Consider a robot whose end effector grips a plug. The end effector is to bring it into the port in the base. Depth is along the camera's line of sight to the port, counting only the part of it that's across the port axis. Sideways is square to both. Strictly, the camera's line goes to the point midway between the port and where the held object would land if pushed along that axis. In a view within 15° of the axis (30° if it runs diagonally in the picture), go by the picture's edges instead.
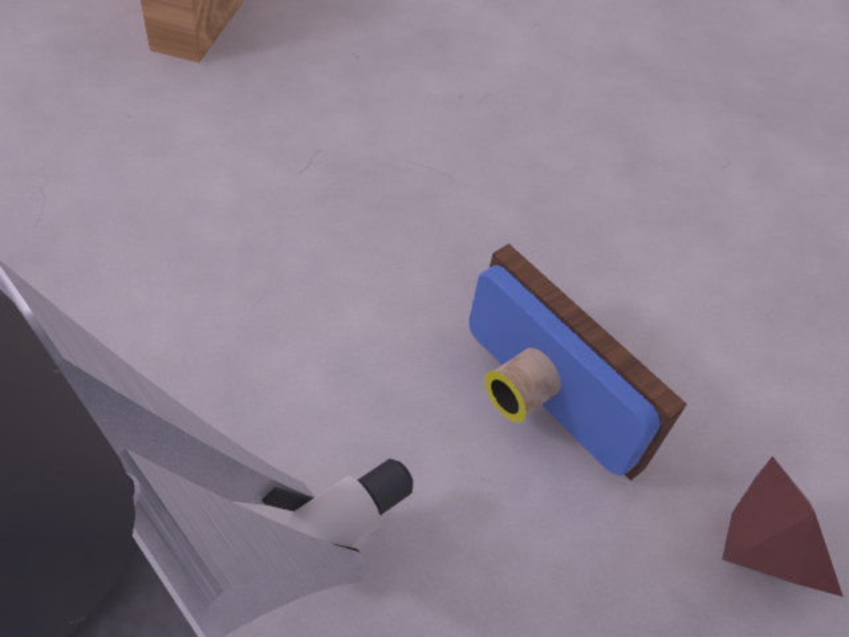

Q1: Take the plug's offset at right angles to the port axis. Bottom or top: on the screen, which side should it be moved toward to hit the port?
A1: top

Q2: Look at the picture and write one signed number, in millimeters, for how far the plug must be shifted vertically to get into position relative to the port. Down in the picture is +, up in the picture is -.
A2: -1.4 mm
